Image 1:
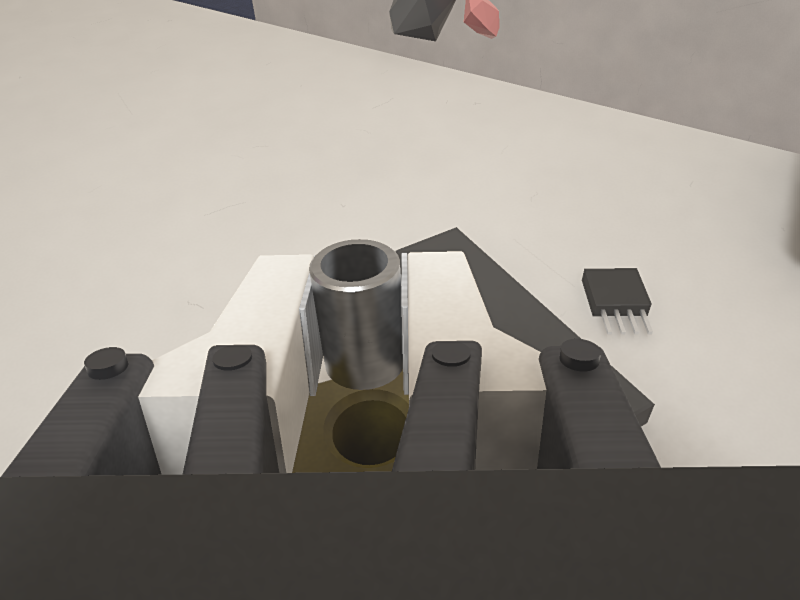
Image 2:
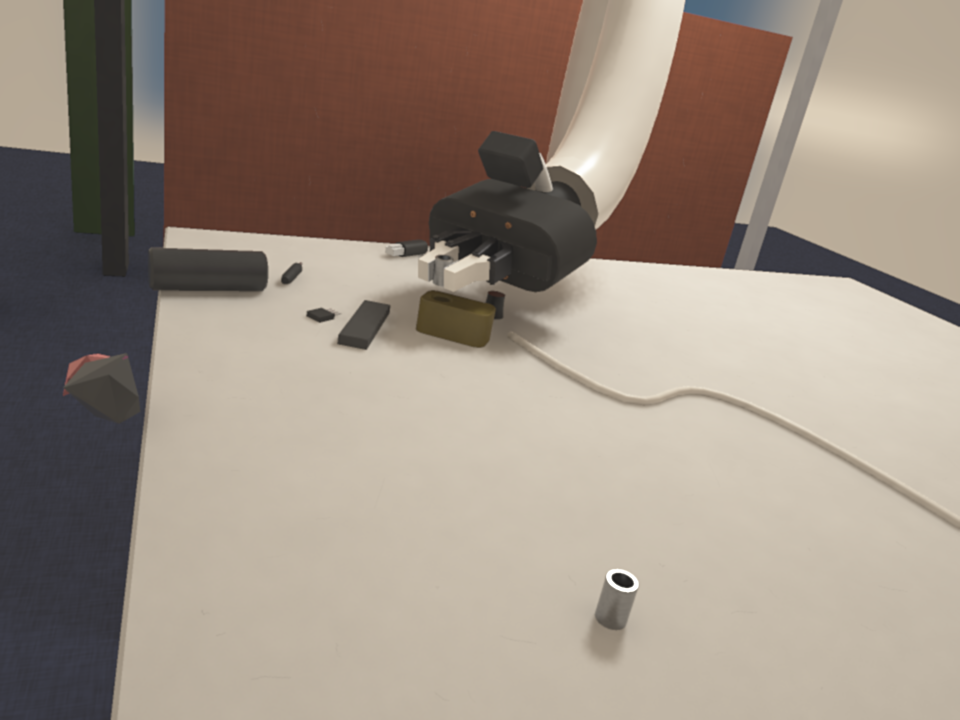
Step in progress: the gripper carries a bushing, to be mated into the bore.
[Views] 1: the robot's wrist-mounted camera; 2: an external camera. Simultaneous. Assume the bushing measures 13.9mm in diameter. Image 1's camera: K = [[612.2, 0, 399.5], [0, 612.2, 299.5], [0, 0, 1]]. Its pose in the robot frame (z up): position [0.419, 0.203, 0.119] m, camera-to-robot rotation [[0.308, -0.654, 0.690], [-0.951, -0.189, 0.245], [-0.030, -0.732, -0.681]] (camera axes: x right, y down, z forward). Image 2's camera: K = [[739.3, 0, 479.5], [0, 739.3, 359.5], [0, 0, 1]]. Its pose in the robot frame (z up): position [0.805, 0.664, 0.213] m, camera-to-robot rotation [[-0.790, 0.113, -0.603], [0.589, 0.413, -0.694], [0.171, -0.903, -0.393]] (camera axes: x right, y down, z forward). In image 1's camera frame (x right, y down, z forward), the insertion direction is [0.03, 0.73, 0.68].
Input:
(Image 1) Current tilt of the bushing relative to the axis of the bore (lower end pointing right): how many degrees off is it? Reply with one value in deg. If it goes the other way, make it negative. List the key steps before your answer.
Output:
Lower end at (365, 360)
20 mm back along its center line: (354, 264)
If it were straight, that would be at (355, 271)
The difference has a component of 0.6 px left
At about 6.64 px/mm, that's 0.6 / 6.64 = 0.1 mm
Its rear end leans asin(0.1 / 20) = 0° that way
So: 0
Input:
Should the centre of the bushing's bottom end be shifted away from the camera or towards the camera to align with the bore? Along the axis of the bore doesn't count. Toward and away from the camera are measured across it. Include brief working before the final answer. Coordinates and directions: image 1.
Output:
Image 1: lower end at (365, 360), bore at (370, 426)
Image 2: lower end at (441, 282), bore at (441, 298)
Let g be the gap along the axis, d the offset away from image 1's camera, and s the offset to the right in image 1
s ≈ 0.3 mm
In image 1 it looks 11.1 mm out along the axis: 0.58 g + 0.81 d = 11.1
In image 2 it looks 11.4 mm out along the axis: 0.95 g - 0.29 d + 0.15 s = 11.4
Solving: g = 13.2 mm, d = 4.2 mm
So: Towards
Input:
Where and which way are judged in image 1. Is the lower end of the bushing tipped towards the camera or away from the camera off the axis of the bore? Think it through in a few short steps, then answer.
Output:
Lower end at (365, 360)
20 mm back along its center line: (354, 264)
If it were straight, that would be at (355, 271)
The difference has a component of 8.0 px away from the camera
At about 4.23 px/mm, that's 8.0 / 4.23 = 1.9 mm
Its rear end leans asin(1.9 / 20) = 5° that way, so its lower end points towards the camera
So: Towards
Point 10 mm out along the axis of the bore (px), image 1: (366, 391)
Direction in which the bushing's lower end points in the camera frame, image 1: [0.05, 0.79, 0.61]
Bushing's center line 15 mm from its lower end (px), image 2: (443, 264)
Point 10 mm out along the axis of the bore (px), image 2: (443, 285)
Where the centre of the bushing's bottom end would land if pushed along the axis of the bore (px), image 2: (438, 299)
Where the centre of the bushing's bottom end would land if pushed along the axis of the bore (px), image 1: (370, 407)
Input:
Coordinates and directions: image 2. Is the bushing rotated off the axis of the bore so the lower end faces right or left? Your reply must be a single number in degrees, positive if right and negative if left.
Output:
2
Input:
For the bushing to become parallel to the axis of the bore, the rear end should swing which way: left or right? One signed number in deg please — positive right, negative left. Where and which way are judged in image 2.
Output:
2
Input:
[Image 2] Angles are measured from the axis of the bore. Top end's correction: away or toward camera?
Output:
away
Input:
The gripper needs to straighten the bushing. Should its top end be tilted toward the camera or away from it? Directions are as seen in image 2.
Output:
away
